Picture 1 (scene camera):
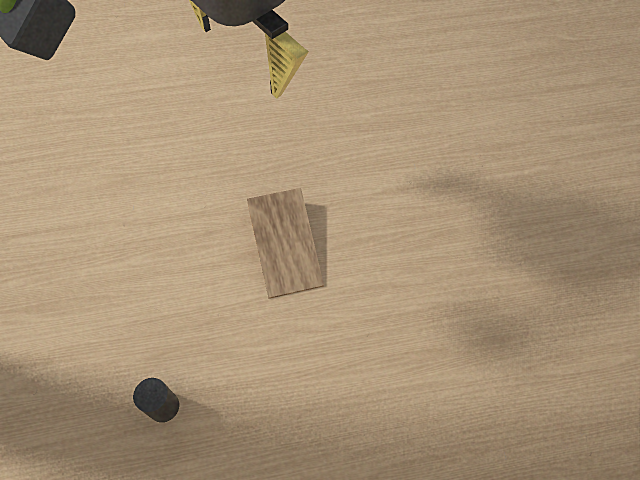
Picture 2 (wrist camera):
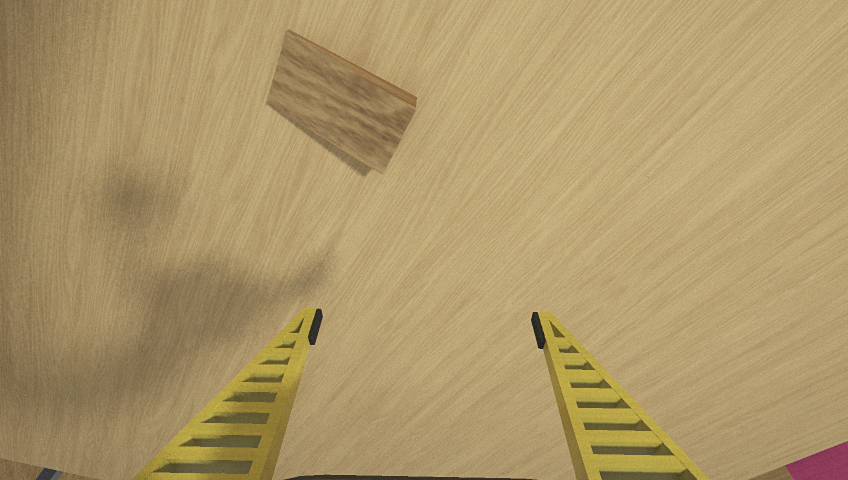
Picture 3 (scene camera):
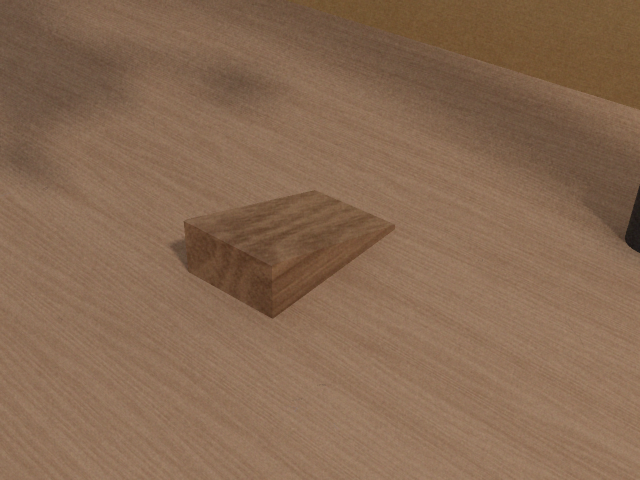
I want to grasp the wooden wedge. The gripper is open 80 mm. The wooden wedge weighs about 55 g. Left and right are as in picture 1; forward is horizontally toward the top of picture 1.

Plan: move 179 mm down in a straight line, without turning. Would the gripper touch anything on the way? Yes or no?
Yes
